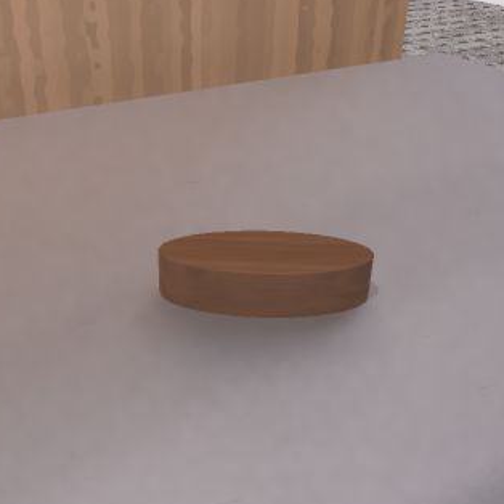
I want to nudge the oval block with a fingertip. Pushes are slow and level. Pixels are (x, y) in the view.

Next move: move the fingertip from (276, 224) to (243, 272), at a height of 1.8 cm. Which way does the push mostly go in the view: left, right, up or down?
down

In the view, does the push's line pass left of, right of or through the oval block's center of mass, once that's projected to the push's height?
Left of it

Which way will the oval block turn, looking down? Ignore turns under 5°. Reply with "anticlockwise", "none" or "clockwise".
anticlockwise
